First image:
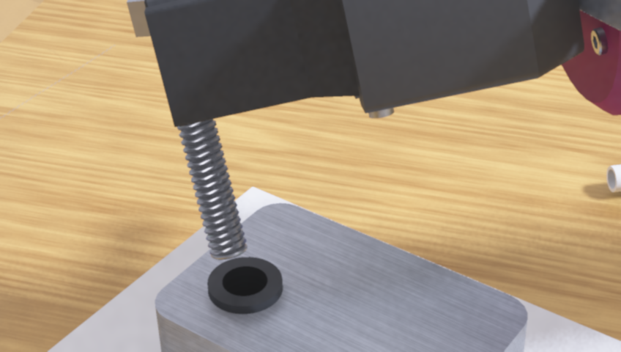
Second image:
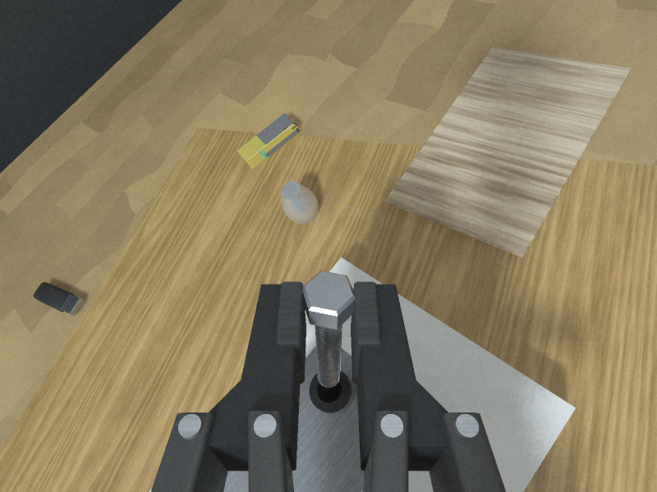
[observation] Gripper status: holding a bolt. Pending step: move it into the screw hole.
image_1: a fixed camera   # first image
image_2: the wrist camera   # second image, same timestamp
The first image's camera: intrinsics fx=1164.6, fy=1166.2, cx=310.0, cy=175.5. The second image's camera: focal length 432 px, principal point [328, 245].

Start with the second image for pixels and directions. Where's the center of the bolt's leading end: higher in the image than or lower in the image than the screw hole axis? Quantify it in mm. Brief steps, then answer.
Tip at [328, 377], screw hole at [329, 389]
Gap along the axis ≈ 6.3 mm
Pushed straight in, it lands at [334, 381]
Its miss has a component of 7.7 px up in the image
Scale that way ≈ 2.83 px/mm
Offset = 7.7 / 2.83 = 2.7 mm
Final answer: higher, 2.7 mm
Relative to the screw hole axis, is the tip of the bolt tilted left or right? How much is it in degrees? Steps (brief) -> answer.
Tip at [328, 377]
50 mm back along its center line: [328, 301]
If it were straight, that would be at [266, 333]
The difference has a component of 56.5 px right
At about 3.62 px/mm, that's 56.5 / 3.62 = 15.6 mm
Its tail end leans asin(15.6 / 50) = 18° that way, so its tip points left
Final answer: left, 18°
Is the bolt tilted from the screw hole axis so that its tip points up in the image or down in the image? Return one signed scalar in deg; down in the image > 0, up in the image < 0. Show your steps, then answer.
Tip at [328, 377]
50 mm back along its center line: [328, 301]
If it were straight, that would be at [266, 333]
The difference has a component of 29.7 px up in the image
At about 3.67 px/mm, that's 29.7 / 3.67 = 8.1 mm
Its tail end leans asin(8.1 / 50) = 9° that way, so its tip points down in the image
Final answer: +9
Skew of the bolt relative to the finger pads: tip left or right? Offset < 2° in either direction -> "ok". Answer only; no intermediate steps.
ok
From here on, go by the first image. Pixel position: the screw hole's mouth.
[244, 280]
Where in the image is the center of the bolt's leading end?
[229, 252]
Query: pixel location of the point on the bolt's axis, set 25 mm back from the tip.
[199, 137]
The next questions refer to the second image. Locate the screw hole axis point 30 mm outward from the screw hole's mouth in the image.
[298, 369]
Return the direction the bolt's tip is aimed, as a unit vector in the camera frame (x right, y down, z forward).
[0.00, 0.63, 0.77]
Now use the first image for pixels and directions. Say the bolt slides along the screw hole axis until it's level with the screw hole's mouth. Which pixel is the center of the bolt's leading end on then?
[231, 276]
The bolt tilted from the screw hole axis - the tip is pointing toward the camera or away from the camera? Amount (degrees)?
toward, 18°
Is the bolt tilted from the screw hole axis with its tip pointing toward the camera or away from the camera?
toward
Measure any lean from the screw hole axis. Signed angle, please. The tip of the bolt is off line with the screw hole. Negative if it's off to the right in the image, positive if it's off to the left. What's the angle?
-9°
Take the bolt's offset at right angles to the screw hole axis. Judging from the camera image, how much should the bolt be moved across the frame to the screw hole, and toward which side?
2.7 mm toward the right
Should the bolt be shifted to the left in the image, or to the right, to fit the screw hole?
It should be shifted to the right.
